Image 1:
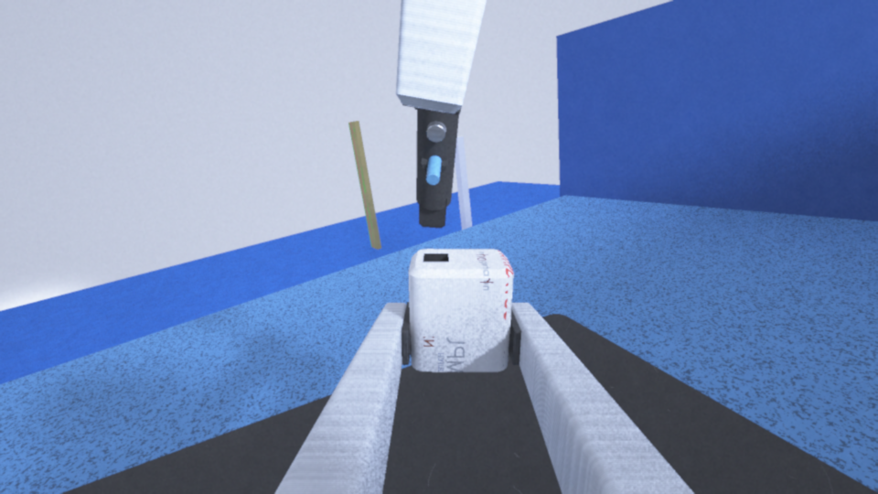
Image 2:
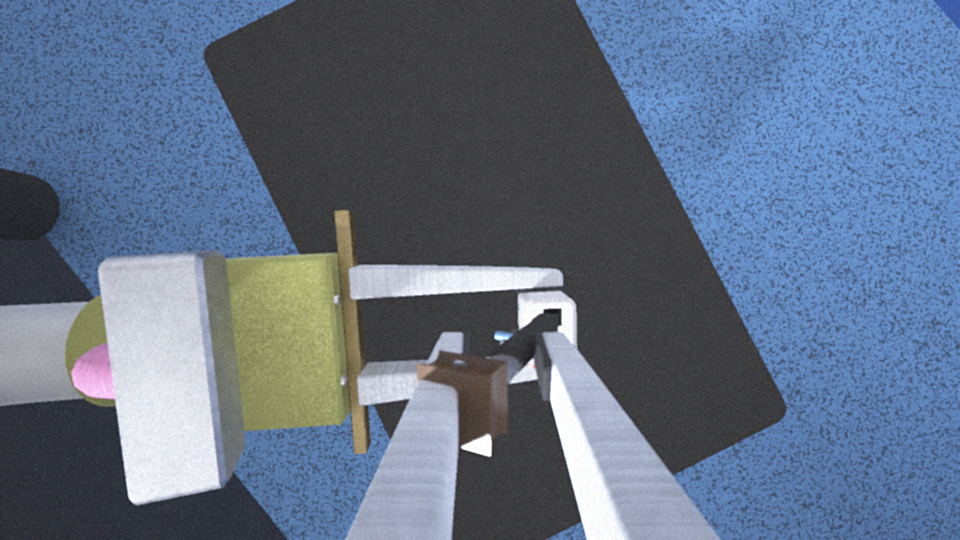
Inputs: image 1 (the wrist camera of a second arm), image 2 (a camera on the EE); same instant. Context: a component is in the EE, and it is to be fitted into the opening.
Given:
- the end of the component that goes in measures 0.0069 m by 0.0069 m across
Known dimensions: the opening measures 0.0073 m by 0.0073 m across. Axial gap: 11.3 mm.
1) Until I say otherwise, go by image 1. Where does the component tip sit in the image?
[432, 221]
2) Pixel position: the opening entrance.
[436, 257]
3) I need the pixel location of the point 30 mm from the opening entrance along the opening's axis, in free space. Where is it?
[435, 150]
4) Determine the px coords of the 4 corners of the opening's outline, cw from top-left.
[423, 253], [448, 253], [449, 262], [422, 262]
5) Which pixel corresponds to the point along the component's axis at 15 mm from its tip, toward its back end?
[434, 175]
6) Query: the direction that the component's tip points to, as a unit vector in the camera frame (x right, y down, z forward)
[-0.05, 0.71, 0.71]
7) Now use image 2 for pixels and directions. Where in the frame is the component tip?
[550, 321]
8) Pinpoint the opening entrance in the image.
[552, 317]
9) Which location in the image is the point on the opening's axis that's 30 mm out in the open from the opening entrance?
[568, 336]
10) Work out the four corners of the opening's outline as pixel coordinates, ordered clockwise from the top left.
[542, 308], [561, 307], [562, 326], [543, 326]
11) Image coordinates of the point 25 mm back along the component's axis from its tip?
[526, 343]
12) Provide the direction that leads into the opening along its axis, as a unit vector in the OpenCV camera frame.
[0.00, -0.09, 1.00]
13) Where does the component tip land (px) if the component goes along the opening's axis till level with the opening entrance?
[546, 315]
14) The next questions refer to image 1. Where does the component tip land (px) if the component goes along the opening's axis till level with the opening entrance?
[432, 260]
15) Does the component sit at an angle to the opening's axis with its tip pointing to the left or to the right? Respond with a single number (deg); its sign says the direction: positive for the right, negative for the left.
-3
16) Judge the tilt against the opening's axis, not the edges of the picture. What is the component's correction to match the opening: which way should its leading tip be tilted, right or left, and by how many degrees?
Right, 3 degrees
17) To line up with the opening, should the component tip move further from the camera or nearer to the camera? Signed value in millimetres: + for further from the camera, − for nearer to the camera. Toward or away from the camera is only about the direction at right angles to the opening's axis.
+2.5
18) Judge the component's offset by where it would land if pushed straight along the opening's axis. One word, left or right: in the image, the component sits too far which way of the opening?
left
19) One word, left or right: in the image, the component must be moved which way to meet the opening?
right
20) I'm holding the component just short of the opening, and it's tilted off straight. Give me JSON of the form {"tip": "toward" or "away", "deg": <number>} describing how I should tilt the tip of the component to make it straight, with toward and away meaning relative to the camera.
{"tip": "toward", "deg": 27}
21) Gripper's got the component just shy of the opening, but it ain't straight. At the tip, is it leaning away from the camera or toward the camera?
Away
